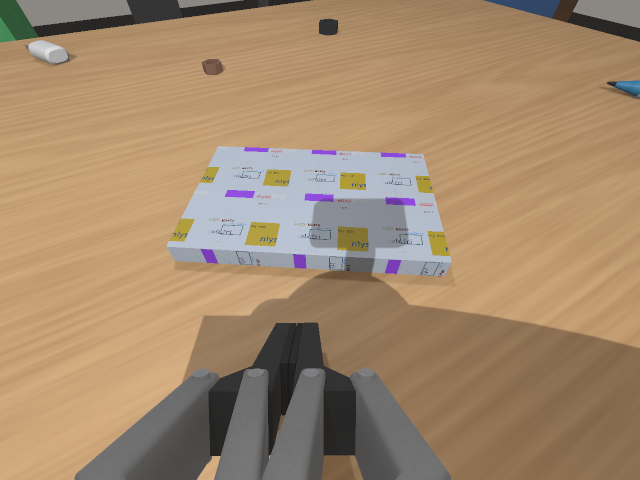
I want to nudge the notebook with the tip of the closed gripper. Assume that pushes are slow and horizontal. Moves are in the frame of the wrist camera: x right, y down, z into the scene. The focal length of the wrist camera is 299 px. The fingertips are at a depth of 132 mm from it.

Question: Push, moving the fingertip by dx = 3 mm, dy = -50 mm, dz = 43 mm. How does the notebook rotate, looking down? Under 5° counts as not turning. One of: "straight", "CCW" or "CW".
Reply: straight

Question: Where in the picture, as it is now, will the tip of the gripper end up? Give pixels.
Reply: [308, 231]

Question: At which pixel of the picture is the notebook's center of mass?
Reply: [313, 201]

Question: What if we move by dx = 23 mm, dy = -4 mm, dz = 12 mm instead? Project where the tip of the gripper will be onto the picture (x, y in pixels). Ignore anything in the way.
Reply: [347, 326]
